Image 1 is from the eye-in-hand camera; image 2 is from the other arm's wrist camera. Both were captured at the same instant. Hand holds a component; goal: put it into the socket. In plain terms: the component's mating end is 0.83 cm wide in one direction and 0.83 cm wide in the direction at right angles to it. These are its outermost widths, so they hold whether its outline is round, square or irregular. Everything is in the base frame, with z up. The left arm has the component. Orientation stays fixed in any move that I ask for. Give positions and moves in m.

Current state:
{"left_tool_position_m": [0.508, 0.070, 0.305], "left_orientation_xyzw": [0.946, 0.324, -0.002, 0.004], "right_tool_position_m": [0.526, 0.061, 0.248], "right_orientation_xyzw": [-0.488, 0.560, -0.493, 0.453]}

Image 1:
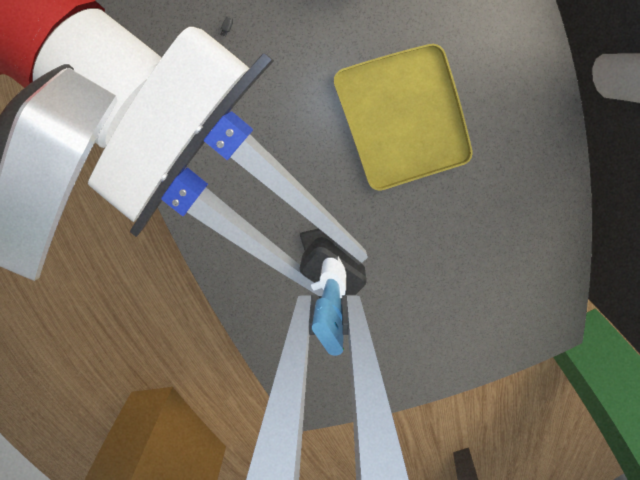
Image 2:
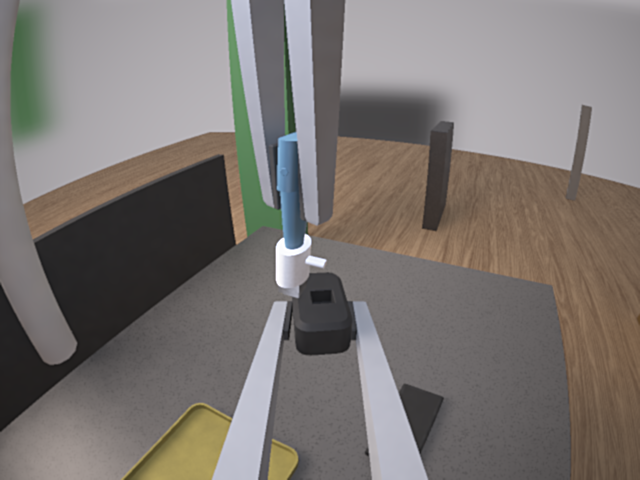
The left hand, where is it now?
[0.508, 0.070, 0.305]
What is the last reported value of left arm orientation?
[0.946, 0.324, -0.002, 0.004]
